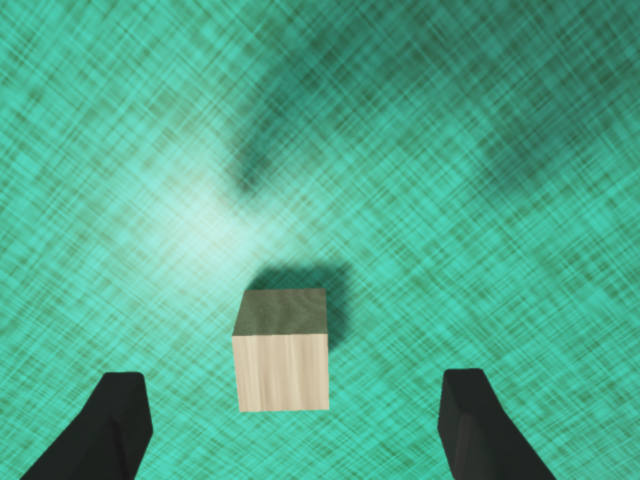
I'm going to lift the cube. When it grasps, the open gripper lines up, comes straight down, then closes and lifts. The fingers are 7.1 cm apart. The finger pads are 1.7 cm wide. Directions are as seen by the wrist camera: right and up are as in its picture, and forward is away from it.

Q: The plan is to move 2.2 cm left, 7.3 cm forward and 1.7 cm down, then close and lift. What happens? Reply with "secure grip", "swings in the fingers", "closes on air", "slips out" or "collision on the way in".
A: secure grip

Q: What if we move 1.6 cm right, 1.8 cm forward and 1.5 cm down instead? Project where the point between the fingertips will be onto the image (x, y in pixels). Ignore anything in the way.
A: [354, 435]

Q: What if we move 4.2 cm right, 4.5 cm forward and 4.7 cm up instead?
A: [425, 216]

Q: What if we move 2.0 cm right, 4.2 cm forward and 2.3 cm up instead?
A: [360, 289]

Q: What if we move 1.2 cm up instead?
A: [295, 350]

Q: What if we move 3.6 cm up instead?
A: [295, 256]

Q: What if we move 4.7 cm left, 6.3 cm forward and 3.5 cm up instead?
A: [177, 251]
